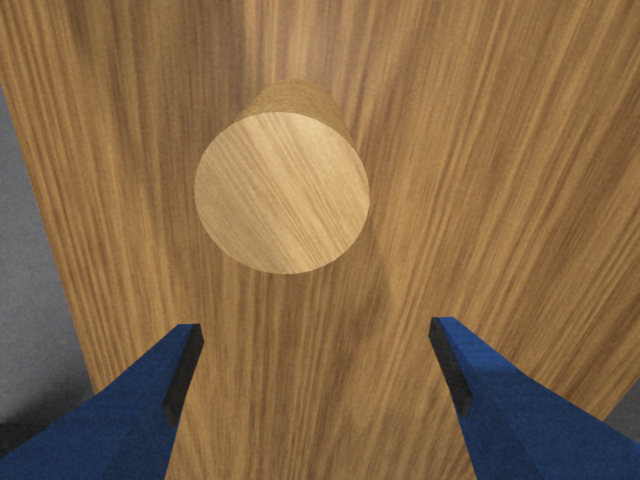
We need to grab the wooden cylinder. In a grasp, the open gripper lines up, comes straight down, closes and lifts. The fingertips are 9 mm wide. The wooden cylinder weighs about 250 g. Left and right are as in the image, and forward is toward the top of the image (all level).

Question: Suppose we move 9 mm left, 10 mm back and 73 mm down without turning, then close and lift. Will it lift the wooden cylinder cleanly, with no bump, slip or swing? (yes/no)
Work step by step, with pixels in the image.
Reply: Open fingertips: (225, 245) and (367, 241)
Their height above the table: 85 mm
Way in: clear.
The fingers overlap it by 30 mm from their tips.
They meet a corner or a slope.
That's too steep for friction to hold.
Answer: no

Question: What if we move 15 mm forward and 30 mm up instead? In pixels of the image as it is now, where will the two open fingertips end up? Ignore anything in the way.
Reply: (157, 377) and (476, 367)

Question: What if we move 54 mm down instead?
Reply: (233, 246) and (394, 242)
